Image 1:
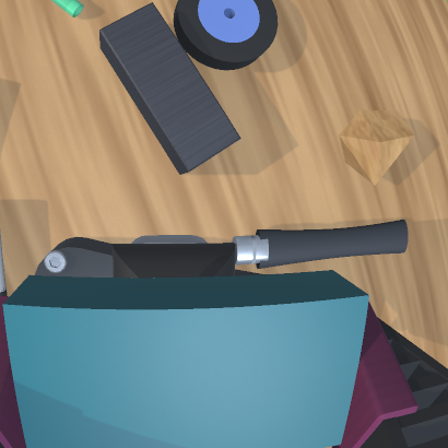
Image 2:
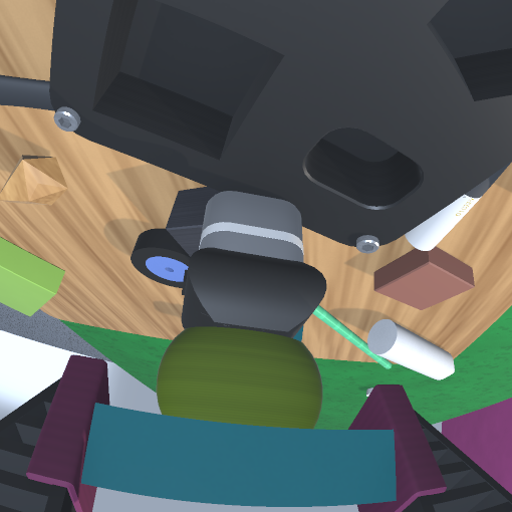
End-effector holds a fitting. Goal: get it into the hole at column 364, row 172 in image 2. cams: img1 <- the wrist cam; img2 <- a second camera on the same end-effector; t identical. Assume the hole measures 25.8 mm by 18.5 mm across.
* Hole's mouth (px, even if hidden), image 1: (101, 339)
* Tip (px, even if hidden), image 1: (169, 262)
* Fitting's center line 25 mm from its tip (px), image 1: (174, 292)
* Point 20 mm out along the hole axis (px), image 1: (100, 365)
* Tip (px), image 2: (252, 217)
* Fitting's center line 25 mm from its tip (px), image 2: (247, 302)
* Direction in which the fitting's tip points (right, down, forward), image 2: [0.07, -0.80, 0.60]
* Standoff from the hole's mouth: 2.2 mm
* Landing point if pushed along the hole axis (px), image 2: (253, 210)
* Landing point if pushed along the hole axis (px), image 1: (168, 261)
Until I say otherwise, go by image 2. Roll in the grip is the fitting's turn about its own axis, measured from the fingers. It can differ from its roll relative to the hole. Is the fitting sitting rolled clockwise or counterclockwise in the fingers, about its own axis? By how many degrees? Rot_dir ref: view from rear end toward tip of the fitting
0.0°
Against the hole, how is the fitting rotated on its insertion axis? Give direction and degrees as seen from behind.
Anticlockwise 13.5°
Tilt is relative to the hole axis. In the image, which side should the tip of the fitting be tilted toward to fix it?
Right
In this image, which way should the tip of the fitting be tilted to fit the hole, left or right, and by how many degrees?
Right, 7.2 degrees
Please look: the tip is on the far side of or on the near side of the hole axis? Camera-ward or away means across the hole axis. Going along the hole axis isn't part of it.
Far side
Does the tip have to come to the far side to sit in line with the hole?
No
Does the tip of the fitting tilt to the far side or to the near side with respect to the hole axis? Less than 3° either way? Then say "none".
Far side
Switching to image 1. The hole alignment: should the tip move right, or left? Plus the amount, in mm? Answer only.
24.8 mm left
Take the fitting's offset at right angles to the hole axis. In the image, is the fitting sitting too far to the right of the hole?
Yes
